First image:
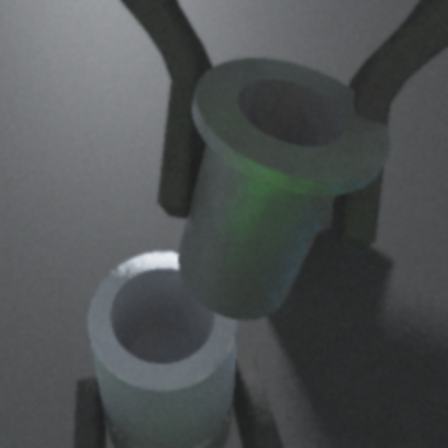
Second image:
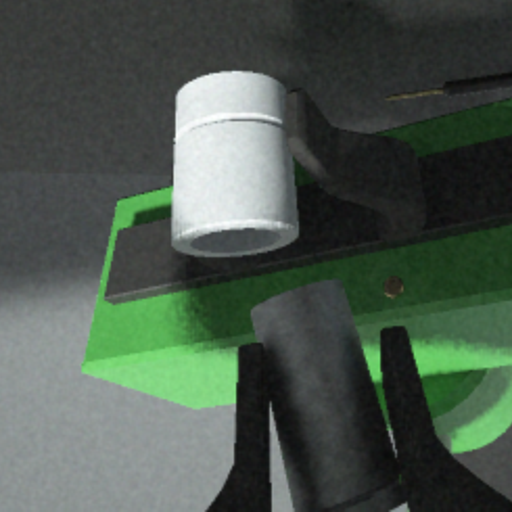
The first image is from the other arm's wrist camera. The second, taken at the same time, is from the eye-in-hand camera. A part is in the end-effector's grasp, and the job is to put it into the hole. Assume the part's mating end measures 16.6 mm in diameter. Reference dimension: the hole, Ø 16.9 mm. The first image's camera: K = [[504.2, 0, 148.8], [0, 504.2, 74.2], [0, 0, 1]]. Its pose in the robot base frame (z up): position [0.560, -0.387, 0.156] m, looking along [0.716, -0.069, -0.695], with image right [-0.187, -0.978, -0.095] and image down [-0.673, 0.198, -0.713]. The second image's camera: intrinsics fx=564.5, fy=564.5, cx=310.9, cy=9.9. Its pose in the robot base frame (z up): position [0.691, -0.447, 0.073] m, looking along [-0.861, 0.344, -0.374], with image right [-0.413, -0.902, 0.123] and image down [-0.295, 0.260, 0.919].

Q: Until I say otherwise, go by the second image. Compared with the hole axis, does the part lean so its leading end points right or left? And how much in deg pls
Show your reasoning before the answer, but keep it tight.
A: Leading end at (296, 297)
20 mm back along its center line: (333, 434)
If it were straight, that would be at (308, 440)
The difference has a component of 25.1 px right
At about 6.49 px/mm, that's 25.1 / 6.49 = 3.9 mm
Its rear end leans asin(3.9 / 20) = 11° that way, so its leading end points left
So: Left, 11 degrees

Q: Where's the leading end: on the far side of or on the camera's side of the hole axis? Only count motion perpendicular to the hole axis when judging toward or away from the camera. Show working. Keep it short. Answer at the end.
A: The second image: leading end at (296, 297), hole at (236, 241)
The first image: leading end at (232, 266), hole at (162, 311)
Let g be the gap along the axis, d the offset away from the second image's camera, and s the offset to the right in the second image
s ≈ 10.4 mm
In the second image it looks 9.9 mm out along the axis: 0.97 g + 0.24 d - 0.01 s = 9.9
In the first image it looks 5.4 mm out along the axis: 0.56 g - 0.77 d - 0.3 s = 5.4
Solving: g = 11.1 mm, d = -3.0 mm
So: Camera's side

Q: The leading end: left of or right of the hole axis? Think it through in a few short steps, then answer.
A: Leading end at (296, 297), hole at (236, 241)
Gap along the axis ≈ 11.1 mm
Pushed straight in, it lands at (291, 231)
Its miss has a component of 56.0 px right
Scale that way ≈ 5.38 px/mm
Offset = 56.0 / 5.38 = 10.4 mm
So: Right

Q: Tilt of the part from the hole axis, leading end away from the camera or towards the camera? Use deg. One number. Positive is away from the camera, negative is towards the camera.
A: 1
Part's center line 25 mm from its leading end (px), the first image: (279, 140)
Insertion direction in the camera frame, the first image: [0.05, 0.86, 0.51]
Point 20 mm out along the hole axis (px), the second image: (239, 365)
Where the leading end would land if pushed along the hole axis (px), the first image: (230, 312)
